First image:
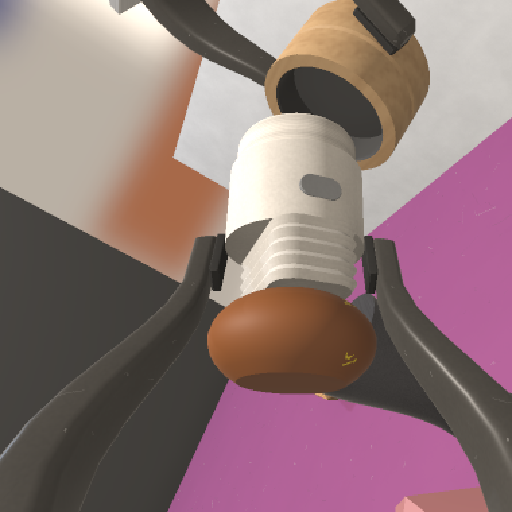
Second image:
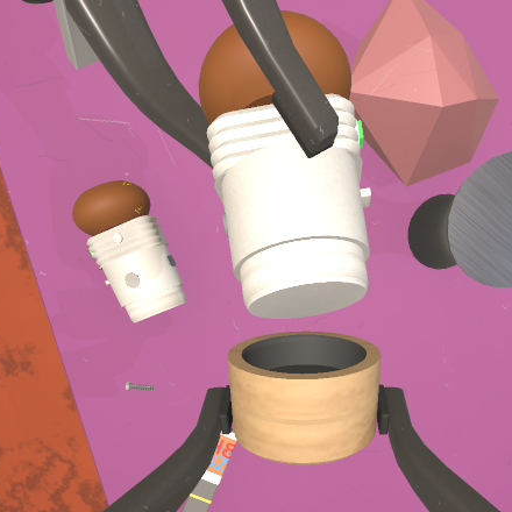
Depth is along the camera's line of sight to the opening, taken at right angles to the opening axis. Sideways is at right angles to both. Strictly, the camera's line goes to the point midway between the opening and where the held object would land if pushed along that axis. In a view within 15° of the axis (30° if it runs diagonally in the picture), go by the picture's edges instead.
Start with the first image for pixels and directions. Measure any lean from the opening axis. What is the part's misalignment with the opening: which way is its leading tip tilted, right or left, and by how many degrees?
Left, 27 degrees
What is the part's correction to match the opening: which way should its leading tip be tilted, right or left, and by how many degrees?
Right, 27 degrees
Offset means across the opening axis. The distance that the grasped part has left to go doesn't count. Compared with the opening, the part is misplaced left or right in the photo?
Left
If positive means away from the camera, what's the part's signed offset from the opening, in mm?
+1 mm
